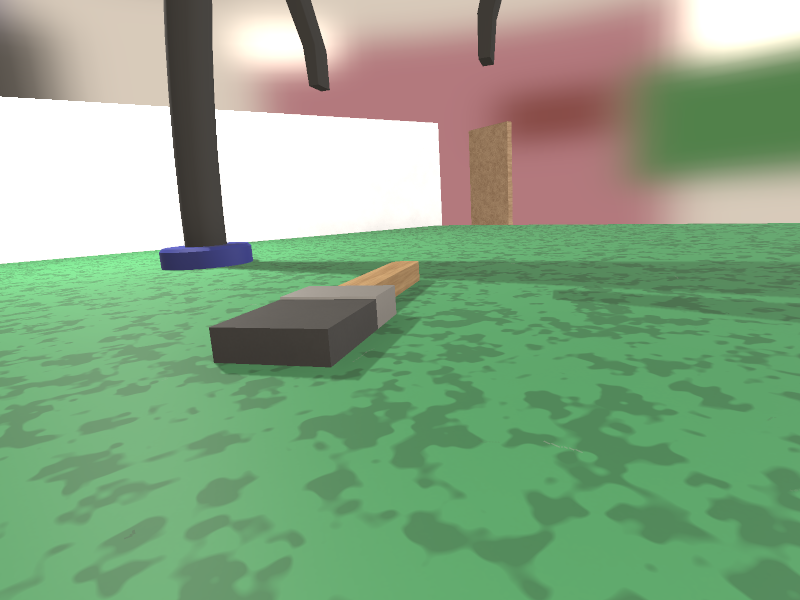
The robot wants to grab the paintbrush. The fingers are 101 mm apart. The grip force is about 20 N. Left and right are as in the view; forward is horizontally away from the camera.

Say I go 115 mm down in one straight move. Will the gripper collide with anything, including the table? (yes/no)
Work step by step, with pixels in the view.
Path of the gripper's tip: (397, 75) to (408, 263)
Height above the table: 126 mm to 10 mm
Nothing is in the way.
Answer: no
